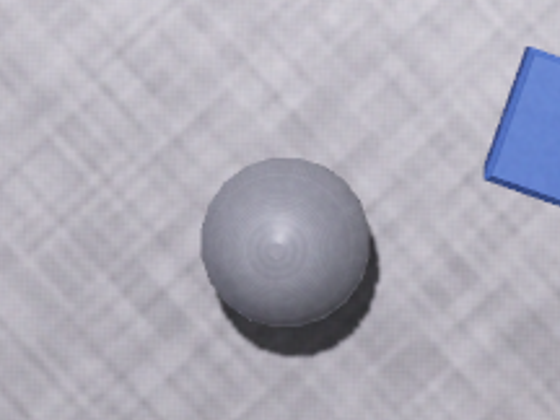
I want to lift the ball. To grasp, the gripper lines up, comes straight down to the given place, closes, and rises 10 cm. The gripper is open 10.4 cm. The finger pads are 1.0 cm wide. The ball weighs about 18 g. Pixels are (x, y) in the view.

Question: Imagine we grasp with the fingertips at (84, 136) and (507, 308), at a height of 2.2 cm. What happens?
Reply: It's held firmly, and lifts cleanly.
